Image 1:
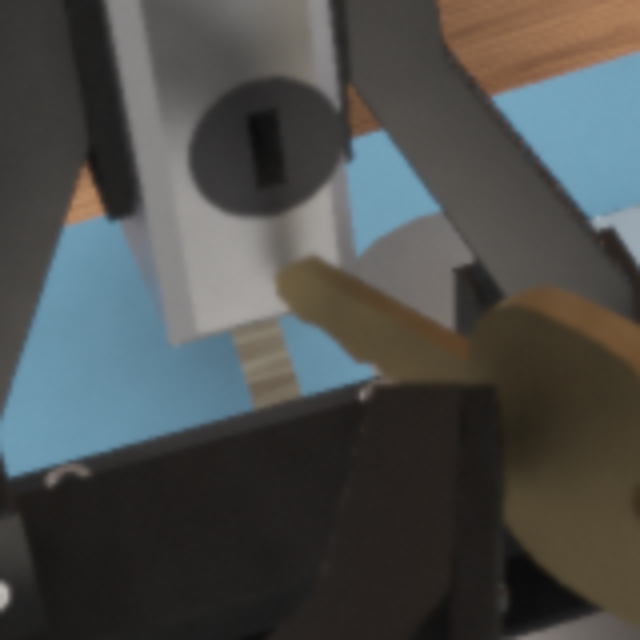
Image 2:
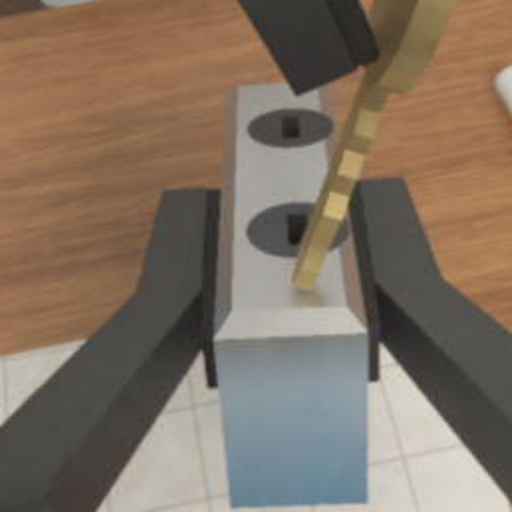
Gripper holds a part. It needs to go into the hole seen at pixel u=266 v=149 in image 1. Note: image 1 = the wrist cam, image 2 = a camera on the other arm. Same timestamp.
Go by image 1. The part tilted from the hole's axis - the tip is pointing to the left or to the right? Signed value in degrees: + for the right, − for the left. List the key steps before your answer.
Tip at [285, 280]
30 mm back along its center line: [538, 426]
If it were straight, that would be at [408, 518]
The difference has a component of 159.3 px to the right
At about 14.42 px/mm, that's 159.3 / 14.42 = 11.0 mm
Its back end leans asin(11.0 / 30) = 22° that way, so its tip points to the left
Answer: -22
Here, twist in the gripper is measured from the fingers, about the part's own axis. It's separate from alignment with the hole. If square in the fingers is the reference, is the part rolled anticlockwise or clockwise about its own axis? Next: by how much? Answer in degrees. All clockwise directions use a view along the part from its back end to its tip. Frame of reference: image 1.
1 degree anticlockwise
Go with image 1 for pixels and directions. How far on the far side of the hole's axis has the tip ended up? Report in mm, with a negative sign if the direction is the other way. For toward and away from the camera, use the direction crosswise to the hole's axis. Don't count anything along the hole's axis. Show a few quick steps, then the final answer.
Image 1: tip at [285, 280], hole at [266, 149]
Image 2: tip at [301, 284], hole at [297, 229]
Let g be the gap along the axis, d the offset away from image 1's camera, and s the offset to the right in image 1
s ≈ -3.5 mm
In image 1 it looks 9.8 mm out along the axis: 0.56 g + 0.83 d + 0.02 s = 9.8
In image 2 it looks -6.0 mm out along the axis: 0.84 g - 0.51 d + 0.16 s = -6.0
Solving: g = 0.5 mm, d = 11.5 mm
Answer: 11.5
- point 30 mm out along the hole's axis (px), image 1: [392, 377]
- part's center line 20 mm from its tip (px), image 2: [364, 118]
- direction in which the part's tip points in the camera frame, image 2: [-0.29, 0.87, 0.39]
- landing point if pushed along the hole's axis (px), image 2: [301, 288]
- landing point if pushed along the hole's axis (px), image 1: [283, 276]
